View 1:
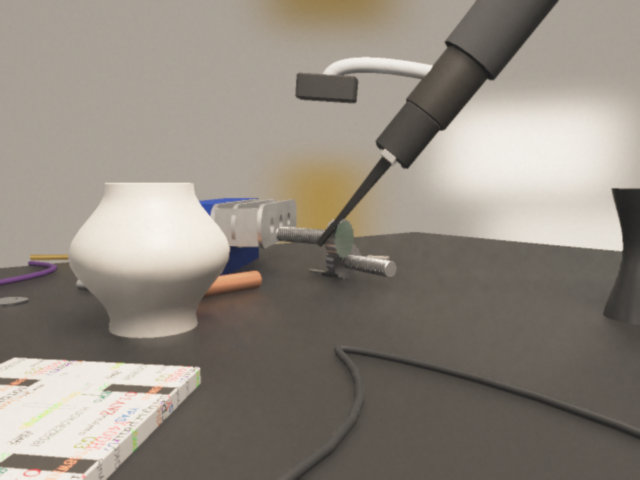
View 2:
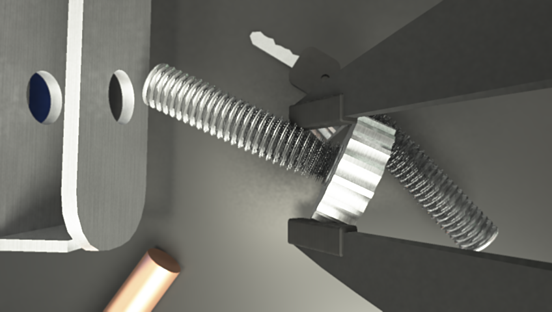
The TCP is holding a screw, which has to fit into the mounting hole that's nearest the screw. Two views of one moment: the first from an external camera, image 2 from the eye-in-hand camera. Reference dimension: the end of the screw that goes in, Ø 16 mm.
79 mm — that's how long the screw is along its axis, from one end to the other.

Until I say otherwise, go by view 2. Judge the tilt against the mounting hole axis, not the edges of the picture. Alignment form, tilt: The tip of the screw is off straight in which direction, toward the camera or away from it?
The tip is off straight by 5° away from the camera.

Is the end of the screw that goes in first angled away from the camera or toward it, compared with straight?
away

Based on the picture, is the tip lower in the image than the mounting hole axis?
No

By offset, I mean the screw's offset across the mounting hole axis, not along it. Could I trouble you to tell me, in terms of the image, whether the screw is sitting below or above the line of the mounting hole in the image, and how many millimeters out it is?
Above, 4 mm

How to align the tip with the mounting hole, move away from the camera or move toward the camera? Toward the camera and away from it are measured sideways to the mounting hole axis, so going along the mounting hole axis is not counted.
Toward

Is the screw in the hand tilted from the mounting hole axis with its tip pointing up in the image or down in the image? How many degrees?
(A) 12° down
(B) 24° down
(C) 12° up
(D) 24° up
D

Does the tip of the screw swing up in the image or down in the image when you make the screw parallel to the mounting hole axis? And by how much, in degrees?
Down, 24°

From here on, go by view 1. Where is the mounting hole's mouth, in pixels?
(272, 225)

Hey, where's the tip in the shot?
(279, 233)

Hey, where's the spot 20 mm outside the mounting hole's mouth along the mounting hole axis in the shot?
(290, 225)

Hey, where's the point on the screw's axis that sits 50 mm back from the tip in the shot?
(319, 237)

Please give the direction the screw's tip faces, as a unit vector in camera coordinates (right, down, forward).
[-0.85, -0.07, 0.53]

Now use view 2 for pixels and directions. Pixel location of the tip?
(154, 83)

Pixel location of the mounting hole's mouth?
(122, 97)

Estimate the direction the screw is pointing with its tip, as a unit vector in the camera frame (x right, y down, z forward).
[-0.90, -0.42, 0.09]

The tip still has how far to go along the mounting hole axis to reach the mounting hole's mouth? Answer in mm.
7 mm

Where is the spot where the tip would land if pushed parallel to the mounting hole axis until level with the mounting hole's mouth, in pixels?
(135, 84)

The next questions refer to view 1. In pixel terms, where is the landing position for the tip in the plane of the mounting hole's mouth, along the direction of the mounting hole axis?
(273, 233)

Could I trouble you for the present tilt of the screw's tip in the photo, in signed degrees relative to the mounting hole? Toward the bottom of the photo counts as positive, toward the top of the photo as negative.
-3°

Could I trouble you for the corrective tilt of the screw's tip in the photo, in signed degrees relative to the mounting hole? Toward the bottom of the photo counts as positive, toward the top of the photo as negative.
+3°
